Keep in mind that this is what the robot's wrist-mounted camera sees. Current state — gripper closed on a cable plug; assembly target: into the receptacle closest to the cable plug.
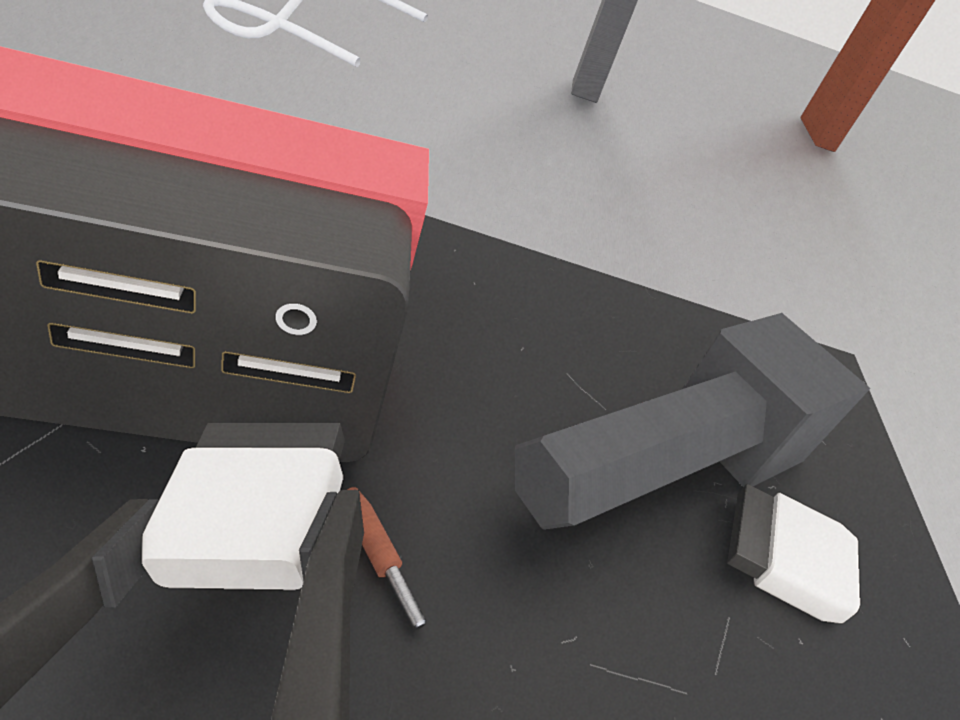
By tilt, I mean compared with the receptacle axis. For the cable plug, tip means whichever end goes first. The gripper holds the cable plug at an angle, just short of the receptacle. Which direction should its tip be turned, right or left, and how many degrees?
Left, 6 degrees
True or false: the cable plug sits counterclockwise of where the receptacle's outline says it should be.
True.
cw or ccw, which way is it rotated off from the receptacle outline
ccw
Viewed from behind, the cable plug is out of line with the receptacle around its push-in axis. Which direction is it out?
Counterclockwise
